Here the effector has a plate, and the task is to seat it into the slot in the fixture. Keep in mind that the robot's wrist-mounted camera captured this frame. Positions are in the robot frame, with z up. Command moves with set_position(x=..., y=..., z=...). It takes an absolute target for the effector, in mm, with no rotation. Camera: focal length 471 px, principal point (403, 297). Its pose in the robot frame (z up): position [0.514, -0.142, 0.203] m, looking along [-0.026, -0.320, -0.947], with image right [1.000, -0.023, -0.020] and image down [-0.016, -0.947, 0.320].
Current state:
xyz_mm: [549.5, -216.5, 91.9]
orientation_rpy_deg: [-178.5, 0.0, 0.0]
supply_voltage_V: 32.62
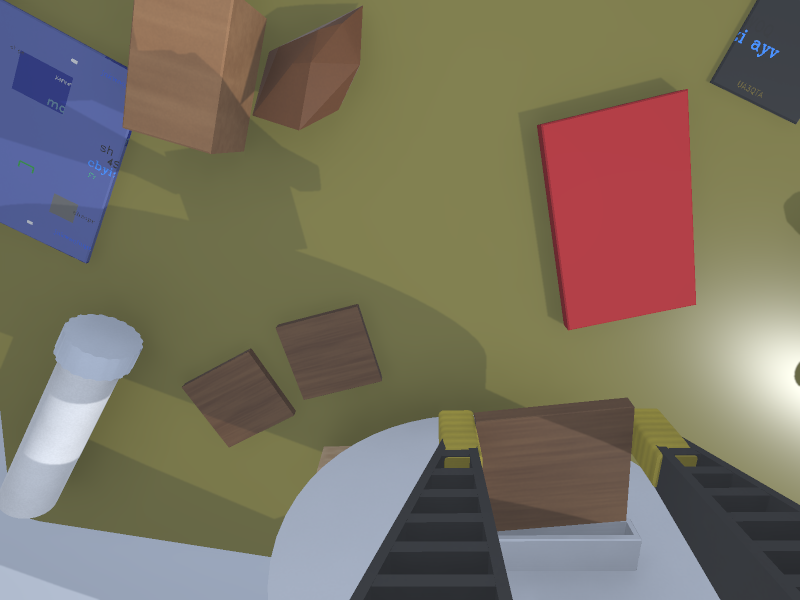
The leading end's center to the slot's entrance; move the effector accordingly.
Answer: set_position(x=552.1, y=-220.0, z=91.0)
